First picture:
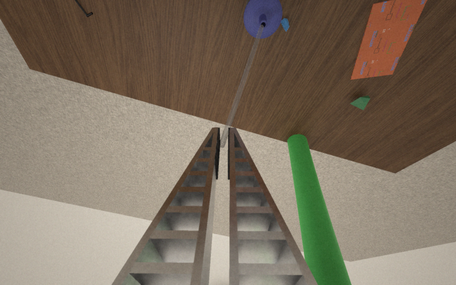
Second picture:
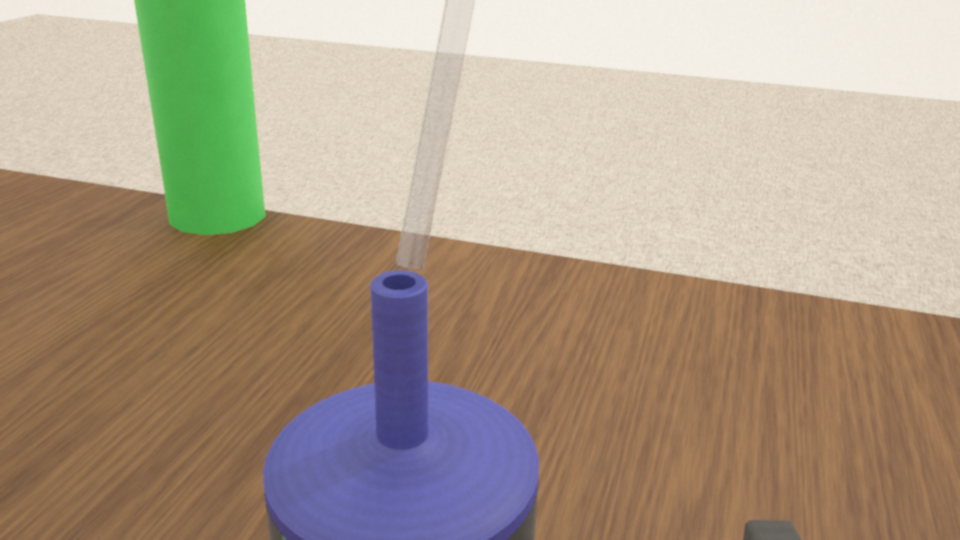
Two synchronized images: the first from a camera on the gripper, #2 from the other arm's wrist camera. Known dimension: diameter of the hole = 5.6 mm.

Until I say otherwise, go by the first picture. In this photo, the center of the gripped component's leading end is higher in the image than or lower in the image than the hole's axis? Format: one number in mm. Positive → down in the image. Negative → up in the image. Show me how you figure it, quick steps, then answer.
Tip at (261, 26), hole at (263, 24)
Gap along the axis ≈ 2.5 mm
Pushed straight in, it lands at (261, 26)
Its miss has a component of 1.2 px down in the image
Scale that way ≈ 1.0 px/mm
Offset = 1.2 / 1.0 = 1.2 mm
So: 1.2

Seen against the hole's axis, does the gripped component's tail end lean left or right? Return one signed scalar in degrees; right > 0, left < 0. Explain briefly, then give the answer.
Tip at (261, 26)
50 mm back along its center line: (252, 53)
If it were straight, that would be at (262, 40)
The difference has a component of 8.4 px left
At about 0.99 px/mm, that's 8.4 / 0.99 = 8.5 mm
Its tail end leans asin(8.5 / 50) = 10° that way, so its tip points right
So: -10

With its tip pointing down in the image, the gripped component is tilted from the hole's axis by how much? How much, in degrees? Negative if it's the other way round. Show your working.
Tip at (261, 26)
50 mm back along its center line: (252, 53)
If it were straight, that would be at (262, 40)
The difference has a component of 14.0 px down in the image
At about 1.07 px/mm, that's 14.0 / 1.07 = 13.1 mm
Its tail end leans asin(13.1 / 50) = 15° that way, so its tip points up in the image
So: -15

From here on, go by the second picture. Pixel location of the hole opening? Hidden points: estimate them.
(399, 282)

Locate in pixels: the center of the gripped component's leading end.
(409, 265)

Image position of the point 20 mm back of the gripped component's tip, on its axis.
(432, 145)

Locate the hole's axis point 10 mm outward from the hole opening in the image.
(397, 226)

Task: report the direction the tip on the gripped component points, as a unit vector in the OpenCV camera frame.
[-0.20, 0.96, 0.20]

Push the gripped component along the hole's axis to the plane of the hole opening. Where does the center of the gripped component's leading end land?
(409, 279)

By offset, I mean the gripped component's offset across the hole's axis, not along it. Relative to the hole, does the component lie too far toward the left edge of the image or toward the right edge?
It lies too far toward the right edge.

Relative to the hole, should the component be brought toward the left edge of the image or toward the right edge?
It should be brought toward the left edge.

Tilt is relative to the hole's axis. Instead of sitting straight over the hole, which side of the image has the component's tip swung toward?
Left

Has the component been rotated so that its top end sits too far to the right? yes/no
yes

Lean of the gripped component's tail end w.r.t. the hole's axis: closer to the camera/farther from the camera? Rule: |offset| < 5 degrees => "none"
Farther
